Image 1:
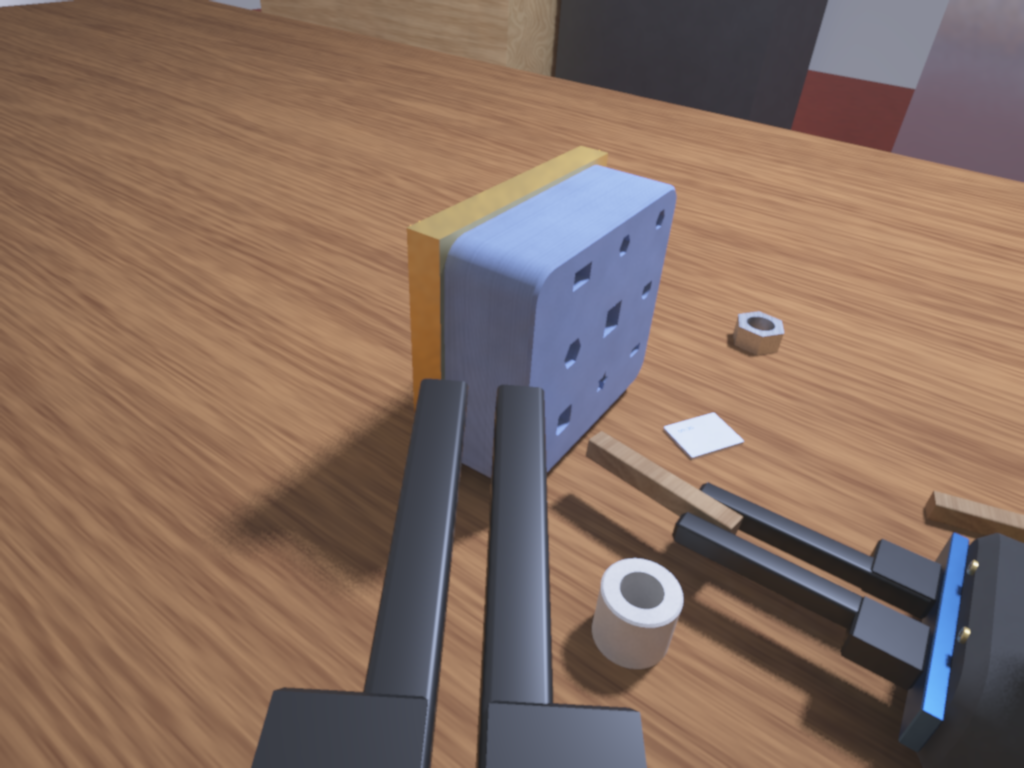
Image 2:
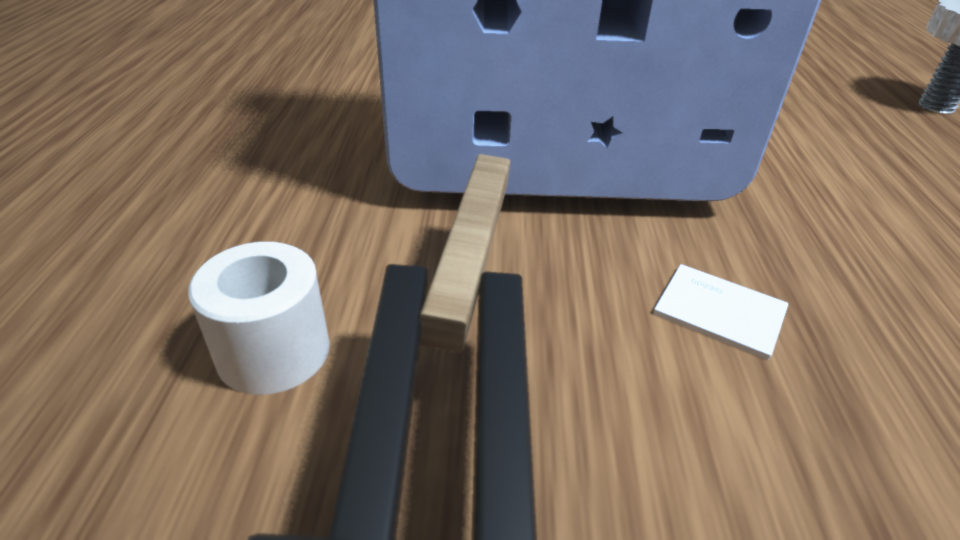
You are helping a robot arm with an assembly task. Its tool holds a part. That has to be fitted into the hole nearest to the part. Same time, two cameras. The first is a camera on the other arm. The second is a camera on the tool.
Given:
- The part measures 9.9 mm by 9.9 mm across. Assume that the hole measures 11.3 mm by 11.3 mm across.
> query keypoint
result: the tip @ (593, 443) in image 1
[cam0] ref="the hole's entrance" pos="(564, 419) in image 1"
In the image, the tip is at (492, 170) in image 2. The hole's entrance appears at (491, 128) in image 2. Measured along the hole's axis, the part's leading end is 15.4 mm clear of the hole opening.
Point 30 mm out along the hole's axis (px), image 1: (625, 447)
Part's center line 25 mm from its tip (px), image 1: (641, 473)
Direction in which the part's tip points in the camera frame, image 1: [-0.73, -0.45, 0.52]
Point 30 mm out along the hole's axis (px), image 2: (491, 179)
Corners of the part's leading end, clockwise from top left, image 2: (477, 153), (510, 159), (506, 187), (474, 182)
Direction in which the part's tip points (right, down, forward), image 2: [0.17, -0.63, 0.75]
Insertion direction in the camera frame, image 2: [0.02, -0.64, 0.77]
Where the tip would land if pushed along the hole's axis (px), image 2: (492, 146)
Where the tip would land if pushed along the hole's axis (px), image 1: (563, 429)
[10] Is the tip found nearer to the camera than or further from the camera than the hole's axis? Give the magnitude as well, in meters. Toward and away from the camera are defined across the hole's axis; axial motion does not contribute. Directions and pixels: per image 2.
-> 0.0061 m further
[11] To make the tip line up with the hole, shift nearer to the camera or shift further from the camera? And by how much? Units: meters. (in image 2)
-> 0.0061 m nearer
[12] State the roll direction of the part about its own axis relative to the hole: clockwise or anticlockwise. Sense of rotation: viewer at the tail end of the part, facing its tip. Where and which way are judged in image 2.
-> Clockwise
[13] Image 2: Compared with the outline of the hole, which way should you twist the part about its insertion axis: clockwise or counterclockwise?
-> Twist it counterclockwise.
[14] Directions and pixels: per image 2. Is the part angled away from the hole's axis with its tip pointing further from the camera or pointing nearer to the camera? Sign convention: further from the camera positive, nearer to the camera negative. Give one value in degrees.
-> 0
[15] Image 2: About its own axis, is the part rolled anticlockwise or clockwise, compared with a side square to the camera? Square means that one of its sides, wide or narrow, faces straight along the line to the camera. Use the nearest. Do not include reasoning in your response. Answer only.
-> Anticlockwise
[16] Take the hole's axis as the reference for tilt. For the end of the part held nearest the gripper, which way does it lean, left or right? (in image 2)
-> left
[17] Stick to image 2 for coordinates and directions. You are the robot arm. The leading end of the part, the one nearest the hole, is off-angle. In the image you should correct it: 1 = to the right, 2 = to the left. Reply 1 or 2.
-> 2
